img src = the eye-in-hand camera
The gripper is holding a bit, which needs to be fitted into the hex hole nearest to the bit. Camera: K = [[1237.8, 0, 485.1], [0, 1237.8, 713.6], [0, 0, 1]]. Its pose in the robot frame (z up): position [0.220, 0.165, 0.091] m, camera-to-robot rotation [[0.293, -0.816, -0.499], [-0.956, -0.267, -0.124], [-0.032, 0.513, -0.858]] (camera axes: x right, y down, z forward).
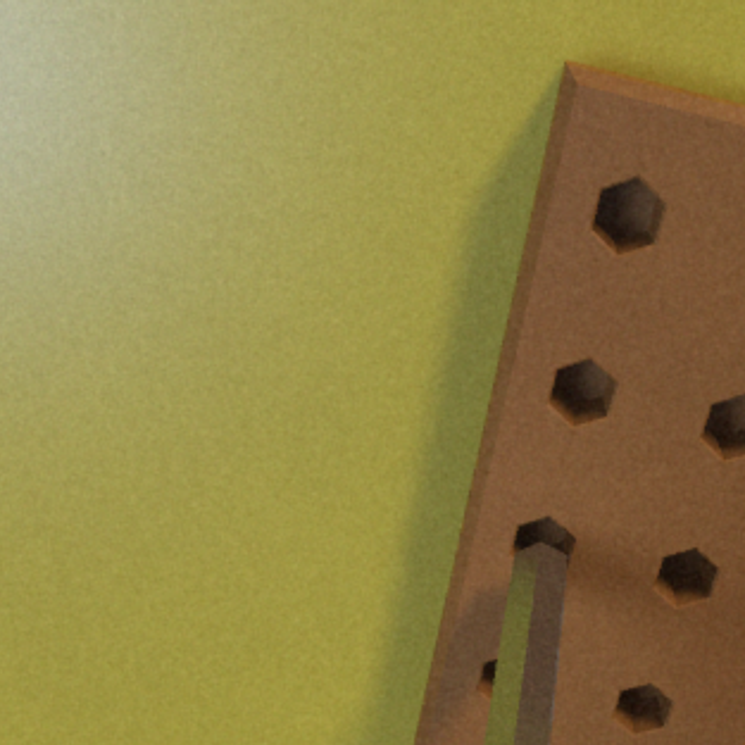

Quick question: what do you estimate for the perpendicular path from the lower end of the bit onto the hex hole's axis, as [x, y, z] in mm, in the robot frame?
[0.6, 0.0, 0.0]

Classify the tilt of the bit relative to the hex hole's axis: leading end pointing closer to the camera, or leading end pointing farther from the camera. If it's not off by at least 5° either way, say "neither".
Closer

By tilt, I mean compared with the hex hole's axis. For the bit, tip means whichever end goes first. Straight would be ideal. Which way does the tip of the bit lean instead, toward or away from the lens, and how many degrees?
Toward the lens, 10°

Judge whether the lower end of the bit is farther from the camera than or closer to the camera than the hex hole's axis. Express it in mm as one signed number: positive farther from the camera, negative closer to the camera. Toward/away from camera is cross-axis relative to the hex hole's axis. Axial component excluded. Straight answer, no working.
+0.6

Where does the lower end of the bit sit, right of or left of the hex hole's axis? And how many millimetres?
Left, 0.2 mm

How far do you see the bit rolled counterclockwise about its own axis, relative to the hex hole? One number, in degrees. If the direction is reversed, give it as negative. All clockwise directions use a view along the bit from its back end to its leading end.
+13

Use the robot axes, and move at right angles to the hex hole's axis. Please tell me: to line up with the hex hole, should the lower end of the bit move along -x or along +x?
+x

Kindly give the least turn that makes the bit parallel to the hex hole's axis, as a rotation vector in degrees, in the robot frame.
[1, 11, 0]

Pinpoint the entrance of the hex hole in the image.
(542, 547)

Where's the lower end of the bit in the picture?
(541, 565)

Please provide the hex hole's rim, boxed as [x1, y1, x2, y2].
[511, 519, 572, 575]

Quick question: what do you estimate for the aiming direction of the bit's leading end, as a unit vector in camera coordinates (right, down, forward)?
[0.11, -0.65, 0.75]

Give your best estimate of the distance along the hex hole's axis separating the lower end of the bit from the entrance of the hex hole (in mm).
4.1 mm

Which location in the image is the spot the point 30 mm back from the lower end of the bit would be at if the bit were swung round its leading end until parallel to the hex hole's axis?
(542, 680)

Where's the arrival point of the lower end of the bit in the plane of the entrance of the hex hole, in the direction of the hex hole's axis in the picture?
(540, 552)

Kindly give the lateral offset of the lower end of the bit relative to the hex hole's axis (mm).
0.6 mm
